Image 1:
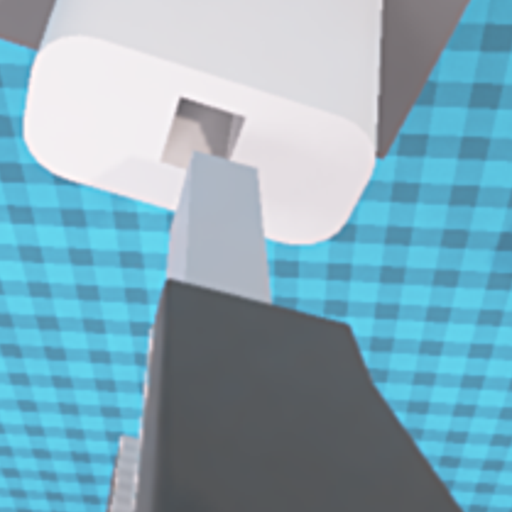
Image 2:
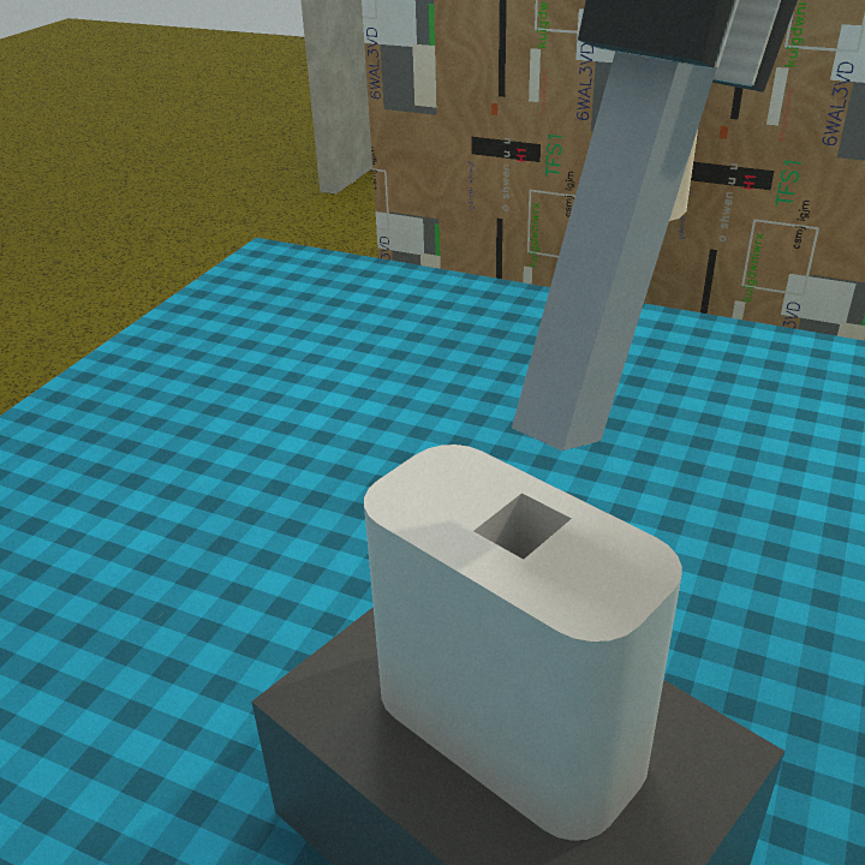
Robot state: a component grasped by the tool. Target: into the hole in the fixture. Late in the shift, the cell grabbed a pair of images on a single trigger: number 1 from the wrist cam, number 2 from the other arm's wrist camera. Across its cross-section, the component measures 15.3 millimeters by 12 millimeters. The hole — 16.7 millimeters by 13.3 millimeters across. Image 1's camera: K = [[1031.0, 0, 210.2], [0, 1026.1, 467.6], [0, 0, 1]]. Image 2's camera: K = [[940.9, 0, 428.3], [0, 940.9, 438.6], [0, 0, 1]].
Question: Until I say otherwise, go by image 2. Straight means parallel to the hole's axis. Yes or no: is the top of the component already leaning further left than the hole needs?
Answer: no
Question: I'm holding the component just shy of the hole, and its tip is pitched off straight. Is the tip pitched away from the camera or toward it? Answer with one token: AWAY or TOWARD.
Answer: TOWARD
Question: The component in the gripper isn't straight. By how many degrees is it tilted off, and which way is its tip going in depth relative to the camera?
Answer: 18°, tip toward the camera
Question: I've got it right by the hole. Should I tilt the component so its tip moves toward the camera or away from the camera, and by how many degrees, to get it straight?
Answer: Tip away from the camera, 18°
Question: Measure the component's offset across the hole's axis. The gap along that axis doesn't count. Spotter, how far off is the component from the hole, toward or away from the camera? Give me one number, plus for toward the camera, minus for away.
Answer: -2.7 mm
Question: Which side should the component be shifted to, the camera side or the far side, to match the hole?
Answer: The camera side, 2.7 mm.
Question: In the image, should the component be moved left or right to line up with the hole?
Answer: Left
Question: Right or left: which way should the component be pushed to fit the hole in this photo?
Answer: It should be pushed to the left.
